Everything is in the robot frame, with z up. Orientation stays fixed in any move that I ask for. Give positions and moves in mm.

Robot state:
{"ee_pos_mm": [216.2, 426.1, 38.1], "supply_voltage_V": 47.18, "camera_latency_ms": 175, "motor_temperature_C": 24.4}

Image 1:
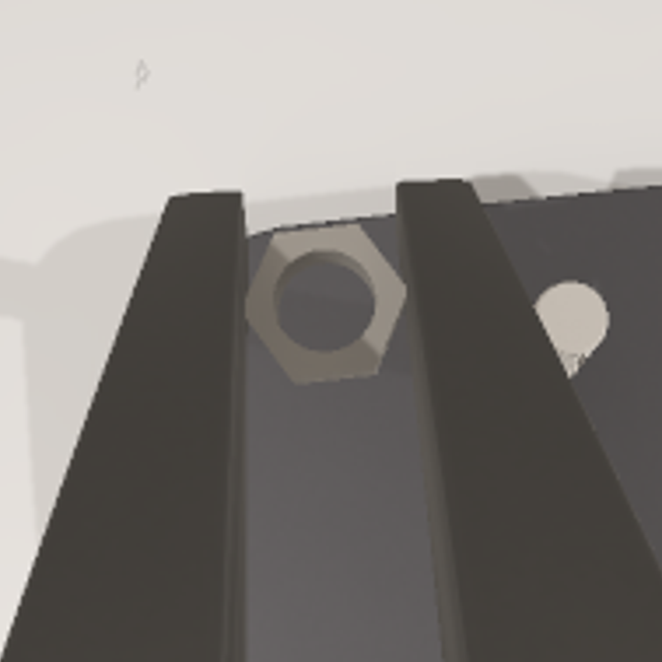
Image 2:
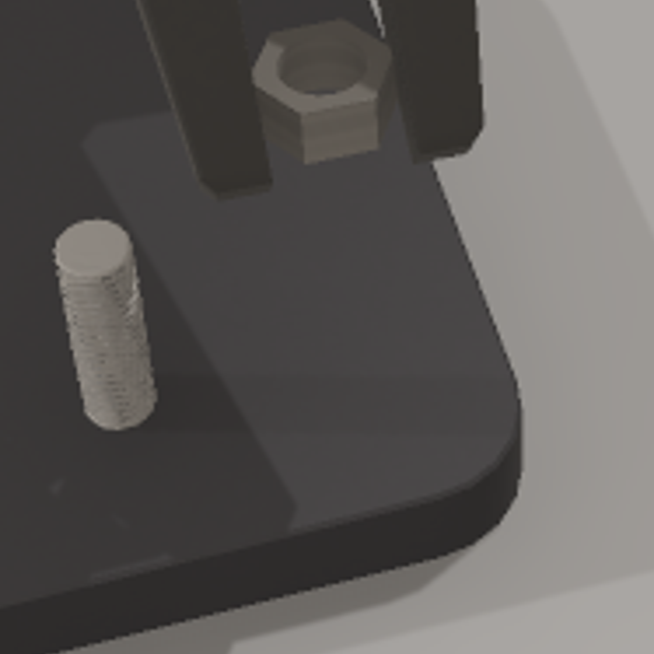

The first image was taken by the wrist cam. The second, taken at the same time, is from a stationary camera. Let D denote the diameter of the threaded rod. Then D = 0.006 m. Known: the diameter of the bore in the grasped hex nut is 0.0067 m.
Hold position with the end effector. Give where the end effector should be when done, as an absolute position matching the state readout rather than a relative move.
[216.2, 426.1, 38.1]
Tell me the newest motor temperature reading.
24.4 C
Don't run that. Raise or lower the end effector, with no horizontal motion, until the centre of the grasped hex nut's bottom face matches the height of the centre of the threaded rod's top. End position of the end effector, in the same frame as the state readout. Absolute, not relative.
[216.2, 426.1, 29.3]
